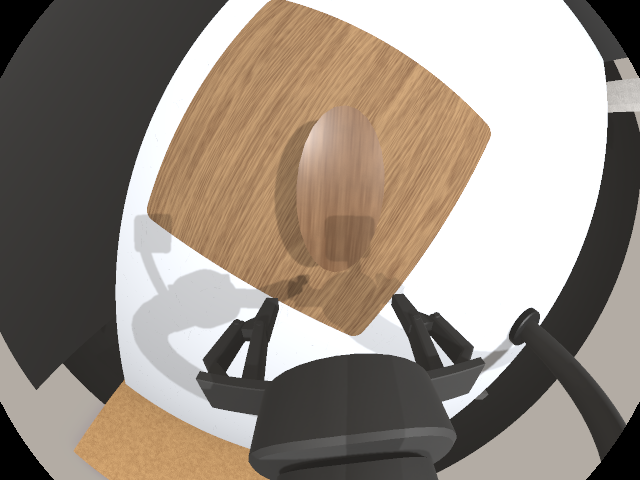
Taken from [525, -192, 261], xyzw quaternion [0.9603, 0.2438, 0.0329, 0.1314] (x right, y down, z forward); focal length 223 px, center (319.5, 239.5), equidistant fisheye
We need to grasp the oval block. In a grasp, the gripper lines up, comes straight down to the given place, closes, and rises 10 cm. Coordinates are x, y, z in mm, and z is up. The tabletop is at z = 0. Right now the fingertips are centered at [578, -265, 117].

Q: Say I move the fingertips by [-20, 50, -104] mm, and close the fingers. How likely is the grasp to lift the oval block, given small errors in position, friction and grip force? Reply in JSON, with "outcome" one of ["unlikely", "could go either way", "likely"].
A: {"outcome": "could go either way"}

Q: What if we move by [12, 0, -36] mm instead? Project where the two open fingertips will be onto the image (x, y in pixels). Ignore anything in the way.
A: [297, 288] and [390, 285]

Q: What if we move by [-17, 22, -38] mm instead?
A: [279, 253] and [378, 251]

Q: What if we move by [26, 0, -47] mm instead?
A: [310, 289] and [397, 285]

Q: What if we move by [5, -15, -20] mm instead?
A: [280, 306] and [380, 304]
